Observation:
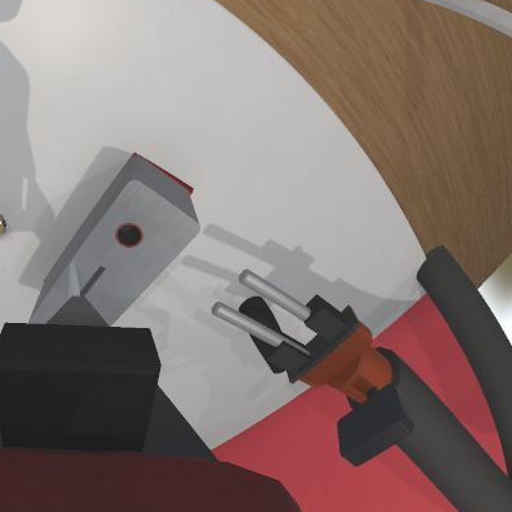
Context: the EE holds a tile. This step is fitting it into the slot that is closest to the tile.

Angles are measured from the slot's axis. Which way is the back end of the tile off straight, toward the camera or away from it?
Toward the camera, by 18.9°.
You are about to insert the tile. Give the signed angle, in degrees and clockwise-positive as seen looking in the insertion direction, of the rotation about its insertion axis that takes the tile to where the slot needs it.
+29.6°
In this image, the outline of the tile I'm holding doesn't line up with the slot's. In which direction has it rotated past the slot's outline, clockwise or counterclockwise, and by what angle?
Counterclockwise, 29.6°.
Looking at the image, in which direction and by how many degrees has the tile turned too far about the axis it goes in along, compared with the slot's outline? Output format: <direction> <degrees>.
counterclockwise 29.6
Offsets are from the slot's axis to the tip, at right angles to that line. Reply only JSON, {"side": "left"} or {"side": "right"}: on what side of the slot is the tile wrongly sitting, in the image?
{"side": "left"}
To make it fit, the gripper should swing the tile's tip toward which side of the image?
Right
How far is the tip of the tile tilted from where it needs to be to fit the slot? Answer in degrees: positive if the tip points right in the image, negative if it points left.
-7.9°
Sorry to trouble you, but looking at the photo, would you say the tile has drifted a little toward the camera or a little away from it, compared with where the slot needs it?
toward
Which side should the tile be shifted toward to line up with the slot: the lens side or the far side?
the far side
